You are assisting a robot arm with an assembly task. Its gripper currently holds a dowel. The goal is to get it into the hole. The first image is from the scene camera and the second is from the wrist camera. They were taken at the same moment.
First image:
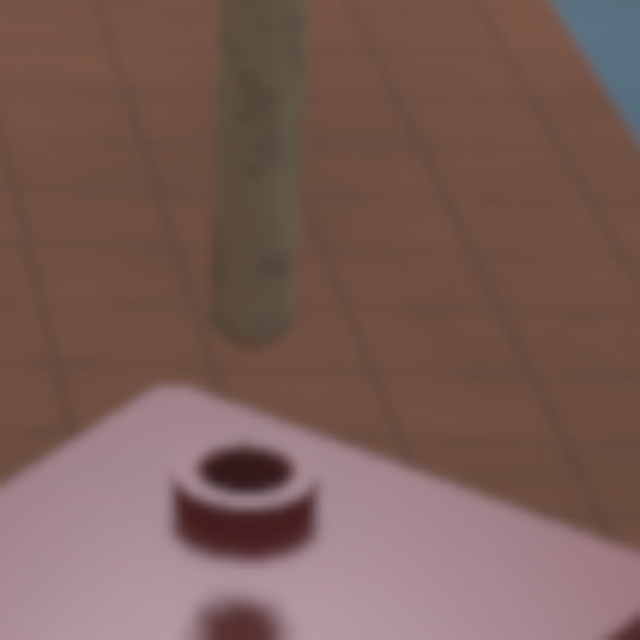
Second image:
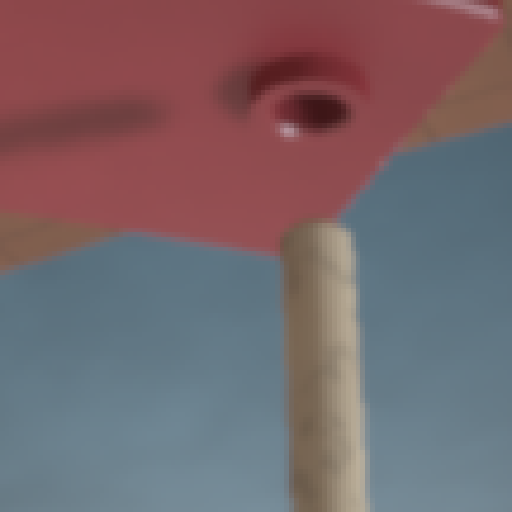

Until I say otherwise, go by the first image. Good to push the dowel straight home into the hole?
Yes. It's lined up and straight, so slide it straight in.
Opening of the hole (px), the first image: (245,469)
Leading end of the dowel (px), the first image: (251,333)
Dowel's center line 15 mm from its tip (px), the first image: (257,175)
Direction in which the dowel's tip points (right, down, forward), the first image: [0.08, 0.84, 0.54]
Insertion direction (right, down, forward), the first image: [0.09, 0.83, 0.55]
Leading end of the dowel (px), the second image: (314,229)
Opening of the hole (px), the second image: (310,115)
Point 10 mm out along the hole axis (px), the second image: (315,196)
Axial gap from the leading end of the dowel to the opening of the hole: 13.8 mm
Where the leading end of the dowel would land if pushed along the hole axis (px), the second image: (307,115)
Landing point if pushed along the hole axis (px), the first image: (245,471)
